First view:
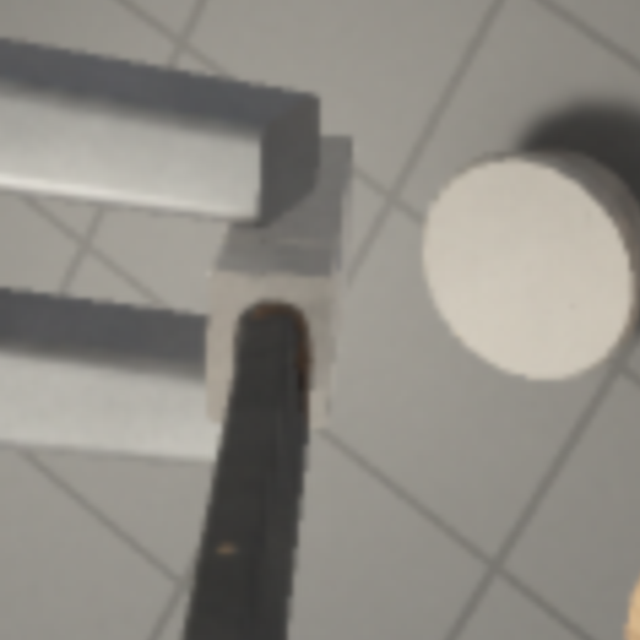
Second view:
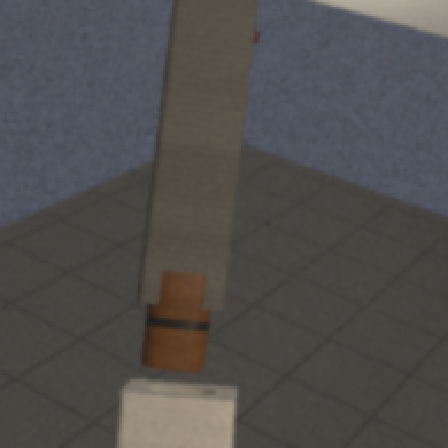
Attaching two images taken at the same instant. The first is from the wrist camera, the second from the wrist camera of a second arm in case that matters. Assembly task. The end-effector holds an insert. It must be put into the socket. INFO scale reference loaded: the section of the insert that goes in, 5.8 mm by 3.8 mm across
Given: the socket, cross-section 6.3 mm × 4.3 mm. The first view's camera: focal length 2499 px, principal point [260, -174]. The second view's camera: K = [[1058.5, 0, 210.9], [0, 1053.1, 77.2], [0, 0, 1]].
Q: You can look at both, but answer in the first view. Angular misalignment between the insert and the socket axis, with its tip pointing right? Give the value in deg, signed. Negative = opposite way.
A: -1.1
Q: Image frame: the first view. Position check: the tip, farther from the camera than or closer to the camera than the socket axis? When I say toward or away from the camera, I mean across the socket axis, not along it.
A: closer
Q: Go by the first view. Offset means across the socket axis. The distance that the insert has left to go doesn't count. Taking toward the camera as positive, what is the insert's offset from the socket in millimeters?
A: 1.1 mm
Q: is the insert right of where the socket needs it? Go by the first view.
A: yes
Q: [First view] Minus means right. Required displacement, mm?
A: 0.7 mm
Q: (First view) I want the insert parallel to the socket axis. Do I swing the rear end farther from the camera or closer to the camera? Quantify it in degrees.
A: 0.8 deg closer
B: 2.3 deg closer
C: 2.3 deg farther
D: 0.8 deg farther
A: B
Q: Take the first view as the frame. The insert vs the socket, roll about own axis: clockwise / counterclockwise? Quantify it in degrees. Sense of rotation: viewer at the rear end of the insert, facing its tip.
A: 8.5 deg counterclockwise
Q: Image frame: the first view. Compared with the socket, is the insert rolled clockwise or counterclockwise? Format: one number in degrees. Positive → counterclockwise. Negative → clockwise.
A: 8.5
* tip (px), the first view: [280, 344]
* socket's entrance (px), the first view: [268, 349]
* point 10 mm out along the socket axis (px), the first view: [256, 405]
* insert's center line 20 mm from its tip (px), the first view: [260, 480]
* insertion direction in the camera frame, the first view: [0.07, -0.12, 0.99]
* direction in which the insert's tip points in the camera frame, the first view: [0.06, -0.16, 0.99]
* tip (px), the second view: [172, 367]
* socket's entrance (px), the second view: [180, 389]
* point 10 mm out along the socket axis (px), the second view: [189, 275]
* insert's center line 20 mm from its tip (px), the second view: [198, 145]
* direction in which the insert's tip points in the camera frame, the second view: [-0.12, 0.98, -0.14]
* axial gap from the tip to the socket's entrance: 1.7 mm
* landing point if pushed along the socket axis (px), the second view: [170, 387]
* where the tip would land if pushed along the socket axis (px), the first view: [282, 335]
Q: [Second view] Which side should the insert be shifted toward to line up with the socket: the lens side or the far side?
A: the lens side
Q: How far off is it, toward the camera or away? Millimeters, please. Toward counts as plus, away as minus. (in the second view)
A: -0.9 mm
